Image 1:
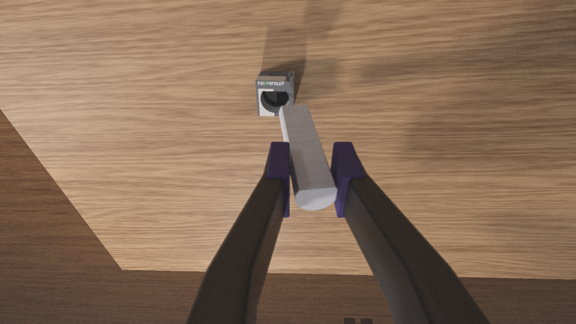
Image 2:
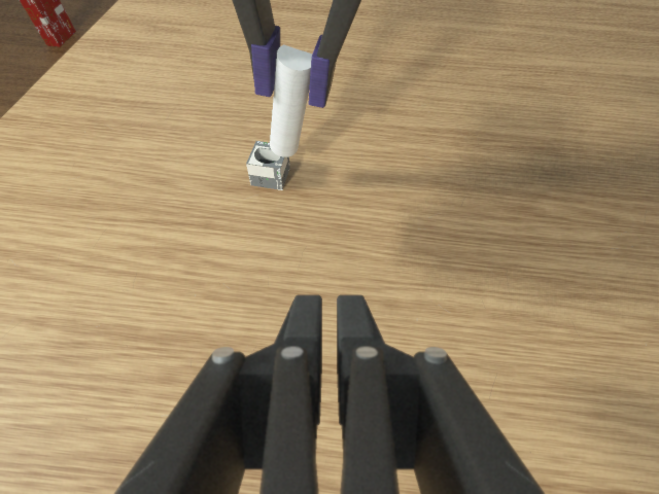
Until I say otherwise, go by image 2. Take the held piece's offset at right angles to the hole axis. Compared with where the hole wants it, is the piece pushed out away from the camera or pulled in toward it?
Pulled in
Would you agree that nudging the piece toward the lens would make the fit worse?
Yes
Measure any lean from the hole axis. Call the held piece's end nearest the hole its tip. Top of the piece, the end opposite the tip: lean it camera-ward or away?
Away
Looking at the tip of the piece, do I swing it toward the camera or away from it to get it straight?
Toward
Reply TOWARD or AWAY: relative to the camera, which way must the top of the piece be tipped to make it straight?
AWAY
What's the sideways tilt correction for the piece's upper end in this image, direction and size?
Left, 8°
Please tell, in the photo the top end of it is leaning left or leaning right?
right
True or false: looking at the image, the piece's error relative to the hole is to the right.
True
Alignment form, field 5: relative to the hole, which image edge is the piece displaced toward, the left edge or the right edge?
Right edge
